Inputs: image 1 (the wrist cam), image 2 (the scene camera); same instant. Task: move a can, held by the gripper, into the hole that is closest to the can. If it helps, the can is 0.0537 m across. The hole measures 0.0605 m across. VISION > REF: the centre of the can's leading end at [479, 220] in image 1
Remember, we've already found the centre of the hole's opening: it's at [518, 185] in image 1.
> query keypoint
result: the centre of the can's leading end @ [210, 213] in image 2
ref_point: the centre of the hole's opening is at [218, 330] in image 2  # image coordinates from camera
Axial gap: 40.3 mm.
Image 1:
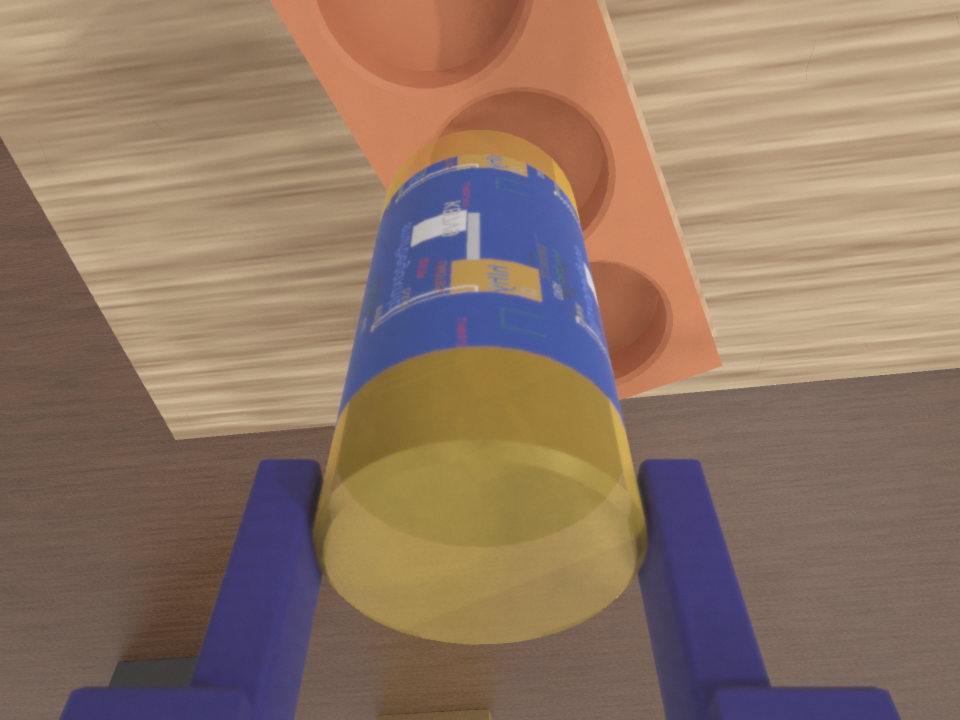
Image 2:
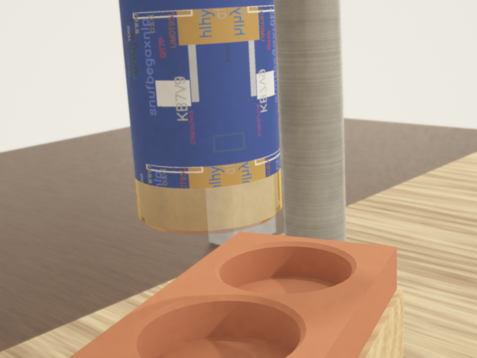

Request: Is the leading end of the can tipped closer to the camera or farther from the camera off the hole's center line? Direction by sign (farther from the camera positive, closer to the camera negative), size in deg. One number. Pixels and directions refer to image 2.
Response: 0
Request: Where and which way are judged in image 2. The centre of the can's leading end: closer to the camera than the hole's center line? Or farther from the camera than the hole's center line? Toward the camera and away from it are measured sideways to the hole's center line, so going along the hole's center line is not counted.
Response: farther
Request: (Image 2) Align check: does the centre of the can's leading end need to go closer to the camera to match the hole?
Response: yes
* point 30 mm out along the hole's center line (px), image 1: [522, 230]
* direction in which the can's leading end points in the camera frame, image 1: [0.00, -0.64, 0.77]
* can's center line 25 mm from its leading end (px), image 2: [206, 147]
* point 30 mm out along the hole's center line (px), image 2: [213, 253]
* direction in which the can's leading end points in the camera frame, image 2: [0.05, 0.97, 0.24]
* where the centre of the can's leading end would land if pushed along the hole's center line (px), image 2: [217, 311]
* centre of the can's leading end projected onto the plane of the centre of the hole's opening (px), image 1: [479, 158]
